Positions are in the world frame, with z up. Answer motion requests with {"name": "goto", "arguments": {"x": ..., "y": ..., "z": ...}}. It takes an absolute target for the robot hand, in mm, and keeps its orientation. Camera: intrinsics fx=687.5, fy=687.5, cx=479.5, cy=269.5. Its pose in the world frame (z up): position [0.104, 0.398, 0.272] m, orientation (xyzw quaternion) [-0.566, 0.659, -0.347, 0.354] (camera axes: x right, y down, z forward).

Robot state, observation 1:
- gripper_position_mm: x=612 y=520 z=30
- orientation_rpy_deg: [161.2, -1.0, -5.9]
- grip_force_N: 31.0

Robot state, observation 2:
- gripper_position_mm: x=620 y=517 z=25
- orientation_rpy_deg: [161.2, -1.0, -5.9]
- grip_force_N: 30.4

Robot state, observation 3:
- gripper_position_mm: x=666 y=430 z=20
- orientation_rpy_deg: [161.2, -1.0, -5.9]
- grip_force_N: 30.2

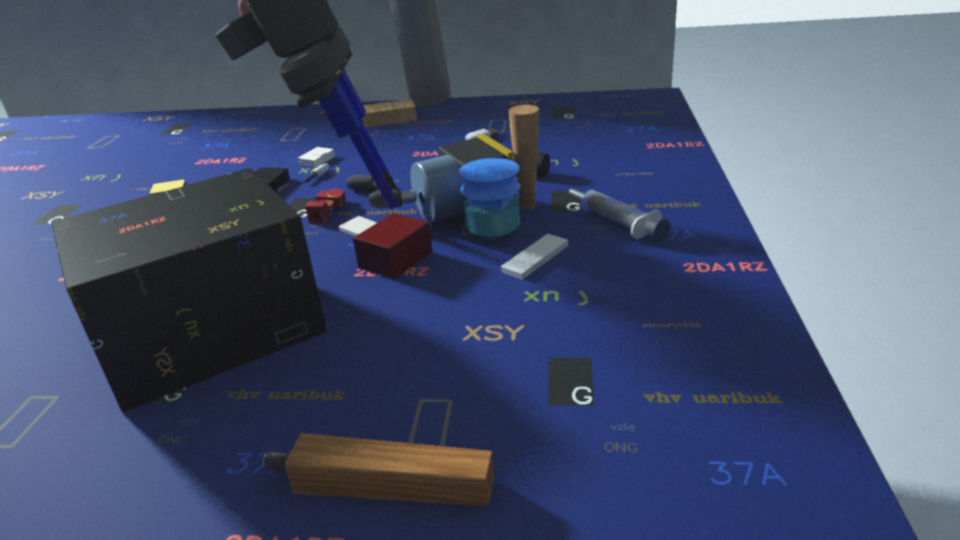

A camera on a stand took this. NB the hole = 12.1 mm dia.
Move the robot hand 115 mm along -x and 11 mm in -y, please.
{"name": "goto", "arguments": {"x": 551, "y": 419, "z": 20}}
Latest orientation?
[161.2, -1.0, -5.9]
